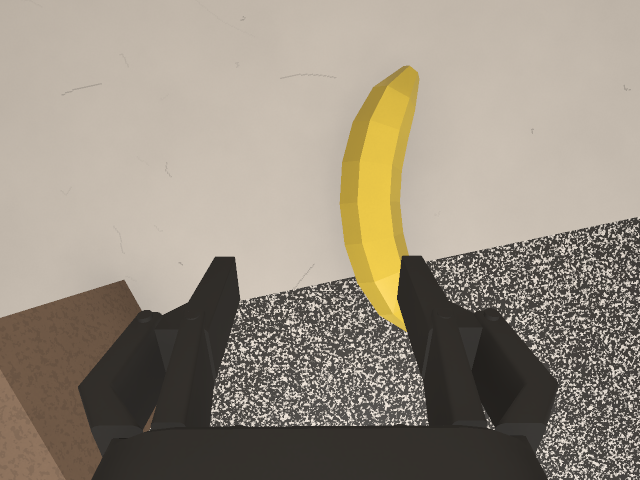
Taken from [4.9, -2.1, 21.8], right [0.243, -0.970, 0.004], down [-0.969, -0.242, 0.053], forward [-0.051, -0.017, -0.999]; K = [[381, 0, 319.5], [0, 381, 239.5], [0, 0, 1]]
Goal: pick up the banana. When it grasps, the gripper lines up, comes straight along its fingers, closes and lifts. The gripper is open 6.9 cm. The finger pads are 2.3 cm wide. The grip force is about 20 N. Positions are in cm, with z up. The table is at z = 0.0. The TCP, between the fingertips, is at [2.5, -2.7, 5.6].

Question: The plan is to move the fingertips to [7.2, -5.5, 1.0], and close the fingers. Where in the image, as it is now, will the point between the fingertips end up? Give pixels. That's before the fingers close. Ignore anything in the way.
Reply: [388, 194]

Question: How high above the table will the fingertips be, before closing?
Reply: 1.0 cm

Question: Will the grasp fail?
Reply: No.
